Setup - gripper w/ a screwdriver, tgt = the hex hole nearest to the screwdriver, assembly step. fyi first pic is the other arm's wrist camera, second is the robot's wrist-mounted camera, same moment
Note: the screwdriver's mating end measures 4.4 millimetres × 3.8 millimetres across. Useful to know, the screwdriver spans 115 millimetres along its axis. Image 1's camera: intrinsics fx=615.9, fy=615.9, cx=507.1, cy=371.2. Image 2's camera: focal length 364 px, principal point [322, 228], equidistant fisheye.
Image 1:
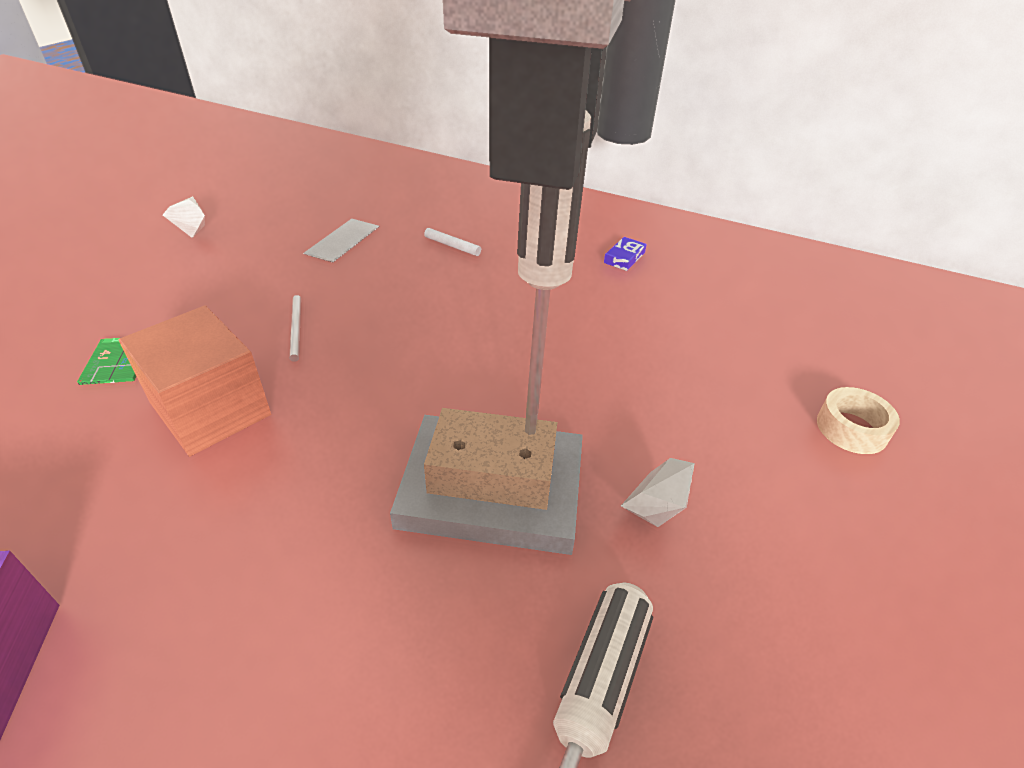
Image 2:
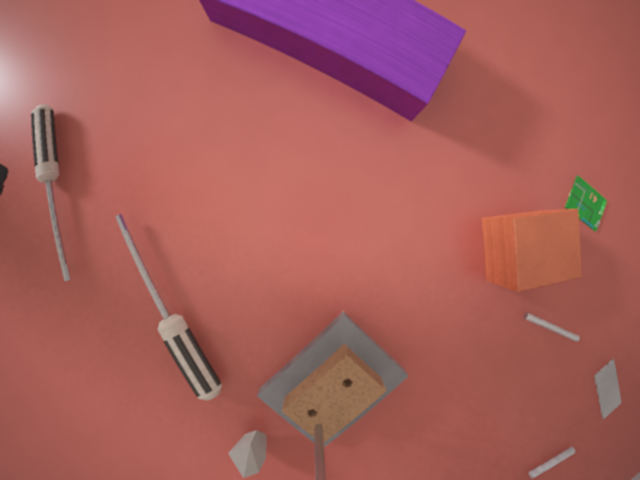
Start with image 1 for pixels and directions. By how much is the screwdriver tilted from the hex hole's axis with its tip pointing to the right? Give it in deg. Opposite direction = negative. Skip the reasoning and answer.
-0.6
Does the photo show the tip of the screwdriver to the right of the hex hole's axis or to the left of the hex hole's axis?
right
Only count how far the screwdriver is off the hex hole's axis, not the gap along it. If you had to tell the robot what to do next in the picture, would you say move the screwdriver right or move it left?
I'd say move it left.
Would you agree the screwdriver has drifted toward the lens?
No
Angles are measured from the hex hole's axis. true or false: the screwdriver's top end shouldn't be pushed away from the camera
true
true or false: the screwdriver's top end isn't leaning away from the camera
false
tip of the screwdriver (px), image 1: [530, 431]
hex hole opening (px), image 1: [525, 452]
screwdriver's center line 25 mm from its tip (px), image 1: [535, 379]
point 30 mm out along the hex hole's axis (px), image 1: [529, 393]
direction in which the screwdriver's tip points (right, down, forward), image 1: [-0.04, 0.77, 0.64]
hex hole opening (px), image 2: [312, 413]
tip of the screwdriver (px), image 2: [318, 426]
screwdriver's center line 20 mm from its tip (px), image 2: [319, 450]
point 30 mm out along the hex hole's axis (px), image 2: [311, 446]
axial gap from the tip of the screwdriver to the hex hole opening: 6 mm
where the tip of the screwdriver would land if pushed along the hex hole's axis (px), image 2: [318, 420]
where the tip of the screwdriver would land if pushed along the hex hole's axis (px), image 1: [529, 442]
